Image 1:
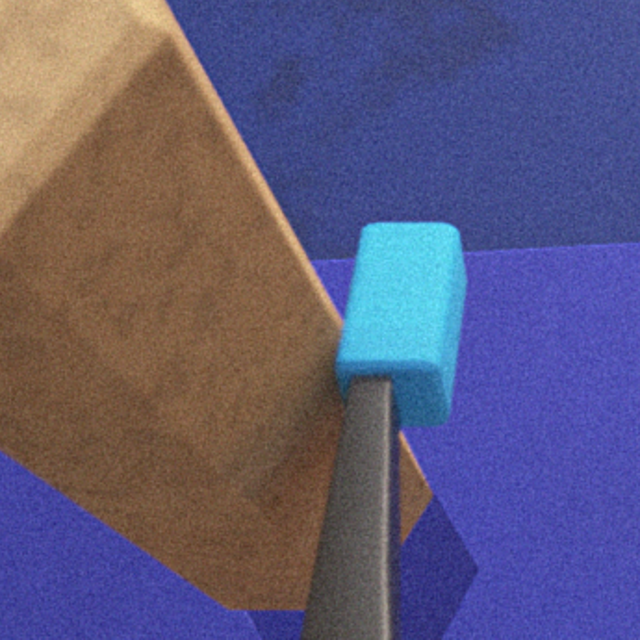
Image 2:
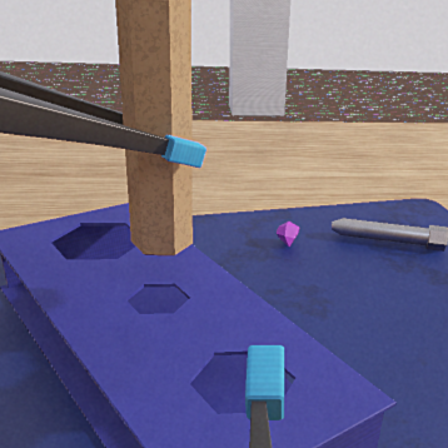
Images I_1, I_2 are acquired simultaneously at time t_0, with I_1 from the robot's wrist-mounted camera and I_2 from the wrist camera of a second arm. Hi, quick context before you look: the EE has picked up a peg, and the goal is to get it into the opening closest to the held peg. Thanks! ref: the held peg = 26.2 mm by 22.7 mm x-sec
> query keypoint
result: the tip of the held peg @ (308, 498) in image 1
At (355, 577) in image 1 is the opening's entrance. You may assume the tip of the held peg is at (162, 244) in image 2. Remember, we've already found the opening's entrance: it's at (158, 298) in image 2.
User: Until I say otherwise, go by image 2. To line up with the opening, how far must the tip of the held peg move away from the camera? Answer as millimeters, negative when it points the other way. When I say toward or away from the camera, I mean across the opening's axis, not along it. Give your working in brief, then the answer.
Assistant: Image 2: leading end at (162, 244), opening at (158, 298)
Image 1: leading end at (308, 498), opening at (355, 577)
Let g be the gap along the axis, d the offset away from image 2's camera, and s the offset to the right in image 2
s ≈ 3.2 mm
In image 2 it looks 23.1 mm out along the axis: 0.85 g + 0.53 d = 23.1
In image 1 it looks 9.0 mm out along the axis: 0.25 g + 0.92 d + 0.29 s = 9.0
Solving: g = 26.1 mm, d = 1.7 mm
Answer: -1.7
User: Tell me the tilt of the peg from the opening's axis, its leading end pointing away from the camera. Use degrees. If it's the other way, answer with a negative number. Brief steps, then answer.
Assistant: If it were straight, the peg would be seen about 63° from end-on
It's seen about 63° from end-on
Its back end leans 63 - 63 = 0°
Answer: 0
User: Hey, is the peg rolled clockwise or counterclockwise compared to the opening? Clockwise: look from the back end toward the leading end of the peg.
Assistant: clockwise
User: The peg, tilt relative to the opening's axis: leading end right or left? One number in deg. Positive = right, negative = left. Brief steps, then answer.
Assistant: Leading end at (162, 244)
50 mm back along its center line: (157, 129)
If it were straight, that would be at (155, 129)
The difference has a component of 2.9 px right
At about 2.62 px/mm, that's 2.9 / 2.62 = 1.1 mm
Its back end leans asin(1.1 / 50) = 1° that way, so its leading end points left
Answer: -1
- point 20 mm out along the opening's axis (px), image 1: (320, 545)
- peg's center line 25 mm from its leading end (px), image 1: (251, 432)
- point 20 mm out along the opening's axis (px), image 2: (155, 259)
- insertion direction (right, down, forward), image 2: [-0.06, 0.84, 0.53]
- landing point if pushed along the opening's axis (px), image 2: (165, 296)
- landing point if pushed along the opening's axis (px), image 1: (356, 546)
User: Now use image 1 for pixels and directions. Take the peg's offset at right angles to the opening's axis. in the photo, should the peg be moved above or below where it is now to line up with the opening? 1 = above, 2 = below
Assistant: 2
